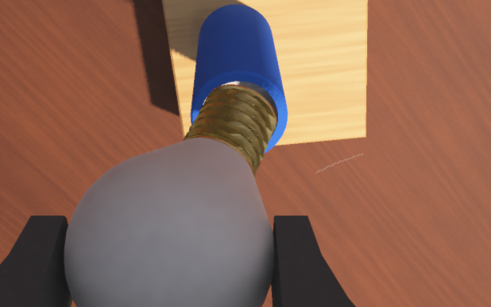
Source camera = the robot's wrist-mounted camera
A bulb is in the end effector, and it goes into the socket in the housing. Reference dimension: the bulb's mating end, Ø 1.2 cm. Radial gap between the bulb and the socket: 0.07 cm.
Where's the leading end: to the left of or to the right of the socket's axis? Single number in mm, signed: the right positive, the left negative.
+0.5
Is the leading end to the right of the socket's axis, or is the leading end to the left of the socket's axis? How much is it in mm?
0.5 mm right
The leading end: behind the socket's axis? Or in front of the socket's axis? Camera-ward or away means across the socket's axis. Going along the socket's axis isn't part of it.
In front
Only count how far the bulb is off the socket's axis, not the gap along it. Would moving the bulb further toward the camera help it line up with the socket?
No
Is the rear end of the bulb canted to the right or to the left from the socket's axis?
Left
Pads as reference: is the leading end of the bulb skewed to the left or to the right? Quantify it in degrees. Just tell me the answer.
20° right
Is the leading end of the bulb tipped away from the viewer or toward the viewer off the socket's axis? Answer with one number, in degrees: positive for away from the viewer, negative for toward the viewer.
-20
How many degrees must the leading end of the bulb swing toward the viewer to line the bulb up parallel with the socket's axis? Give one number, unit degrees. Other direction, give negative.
-20
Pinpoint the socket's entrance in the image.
(239, 118)
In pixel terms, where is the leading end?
(241, 111)
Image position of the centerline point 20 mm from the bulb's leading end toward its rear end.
(193, 209)
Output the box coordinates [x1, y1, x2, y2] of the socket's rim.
[200, 81, 278, 152]
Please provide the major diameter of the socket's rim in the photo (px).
78
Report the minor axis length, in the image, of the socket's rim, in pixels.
71
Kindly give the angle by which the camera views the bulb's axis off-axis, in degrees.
49
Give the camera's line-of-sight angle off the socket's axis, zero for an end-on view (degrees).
25
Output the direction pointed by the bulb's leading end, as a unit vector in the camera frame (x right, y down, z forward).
[0.35, -0.75, 0.56]
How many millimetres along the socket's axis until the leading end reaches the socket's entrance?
8.8 mm
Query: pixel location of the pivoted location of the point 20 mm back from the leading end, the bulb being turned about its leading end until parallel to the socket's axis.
(245, 176)
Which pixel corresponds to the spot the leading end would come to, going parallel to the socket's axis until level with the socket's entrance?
(240, 89)
